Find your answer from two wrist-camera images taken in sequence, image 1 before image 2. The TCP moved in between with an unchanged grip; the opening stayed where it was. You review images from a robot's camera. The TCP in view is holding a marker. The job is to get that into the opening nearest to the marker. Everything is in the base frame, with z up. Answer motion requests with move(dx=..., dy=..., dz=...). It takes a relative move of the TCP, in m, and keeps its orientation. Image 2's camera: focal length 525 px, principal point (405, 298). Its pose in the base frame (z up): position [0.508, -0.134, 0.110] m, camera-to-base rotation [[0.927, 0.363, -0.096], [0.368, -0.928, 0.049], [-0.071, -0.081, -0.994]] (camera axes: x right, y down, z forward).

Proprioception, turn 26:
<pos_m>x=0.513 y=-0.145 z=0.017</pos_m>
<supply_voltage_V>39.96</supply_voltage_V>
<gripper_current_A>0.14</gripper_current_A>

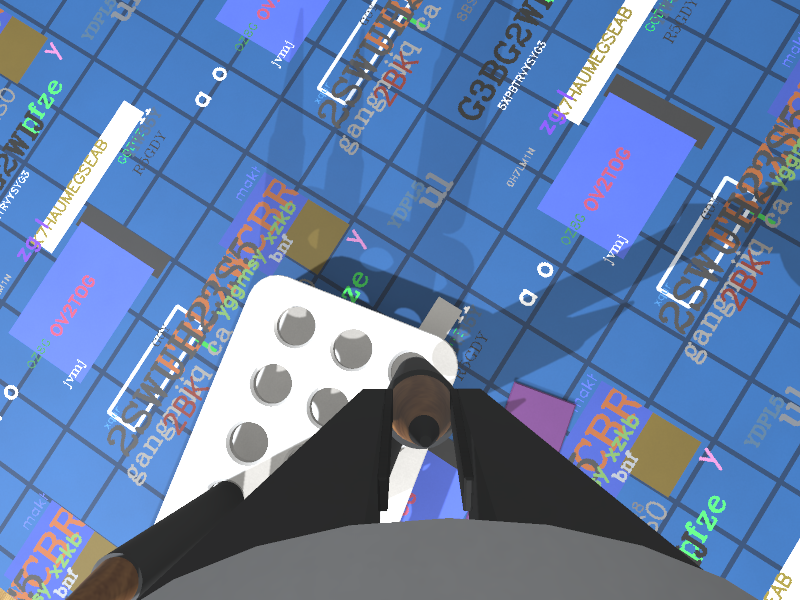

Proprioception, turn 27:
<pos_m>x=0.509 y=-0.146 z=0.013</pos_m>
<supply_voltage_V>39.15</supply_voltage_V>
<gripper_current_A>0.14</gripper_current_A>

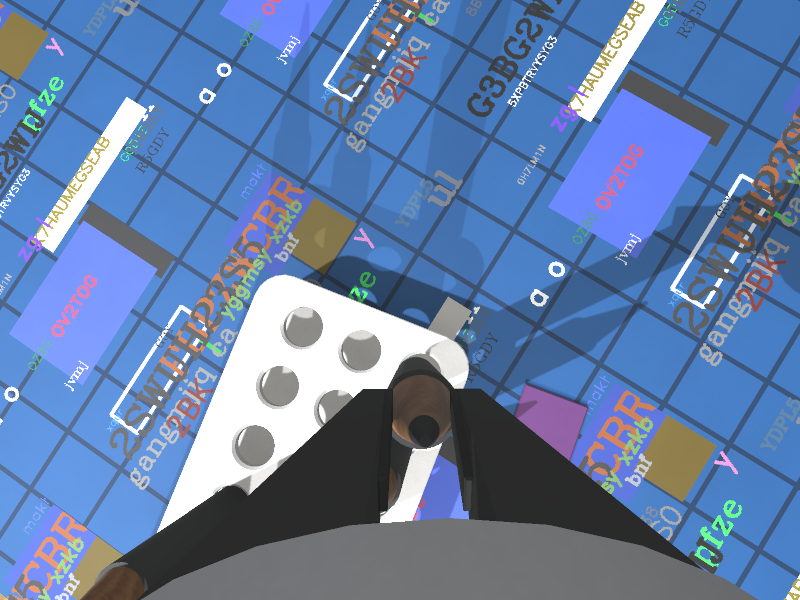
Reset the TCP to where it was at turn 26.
move(dx=0.004, dy=0.001, dz=0.004)

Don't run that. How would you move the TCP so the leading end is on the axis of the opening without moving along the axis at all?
move(dx=0.001, dy=0.001, dz=0.000)

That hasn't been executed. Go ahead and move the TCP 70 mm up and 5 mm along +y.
move(dx=0.000, dy=0.005, dz=0.070)
